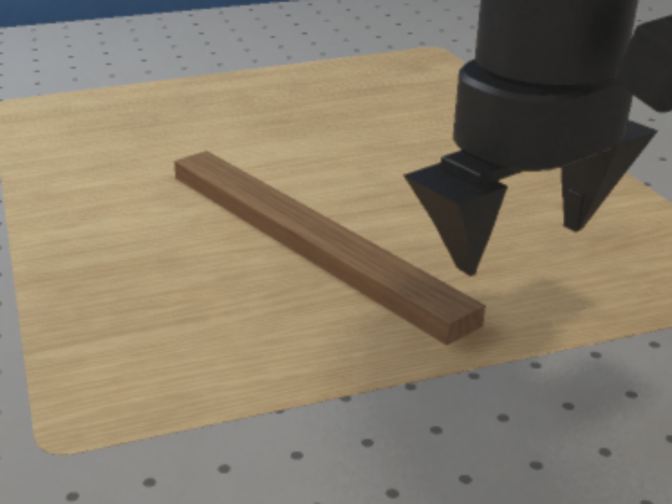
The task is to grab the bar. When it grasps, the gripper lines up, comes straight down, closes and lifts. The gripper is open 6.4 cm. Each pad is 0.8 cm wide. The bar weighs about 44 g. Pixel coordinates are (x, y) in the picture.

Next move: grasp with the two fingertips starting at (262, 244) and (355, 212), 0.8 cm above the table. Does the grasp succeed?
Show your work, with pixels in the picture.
Way in: clear.
The fingers overlap it by 0.4 cm from their tips.
Width at the pads: 2.5 cm
Once gripped, the pads press on it head-on.
Weight: about 44 g
Center of mass: (307, 232), 0.1 cm horizontally from the middle of where it's gripped
The pads can hold that.
Answer: Yes.
